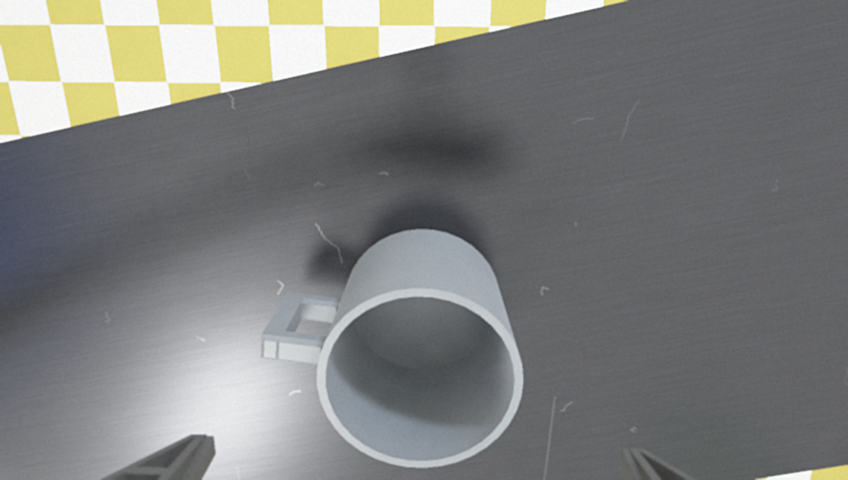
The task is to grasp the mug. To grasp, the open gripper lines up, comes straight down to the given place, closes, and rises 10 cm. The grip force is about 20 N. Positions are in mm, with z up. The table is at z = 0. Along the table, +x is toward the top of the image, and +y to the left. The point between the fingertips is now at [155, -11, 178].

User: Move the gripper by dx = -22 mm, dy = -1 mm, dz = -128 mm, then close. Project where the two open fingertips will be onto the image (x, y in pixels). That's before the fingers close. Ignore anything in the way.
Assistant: [329, 295] and [521, 301]

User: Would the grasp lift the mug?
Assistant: Yes

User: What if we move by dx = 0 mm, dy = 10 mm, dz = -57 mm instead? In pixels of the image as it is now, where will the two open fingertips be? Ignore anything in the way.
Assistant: [251, 324] and [527, 333]
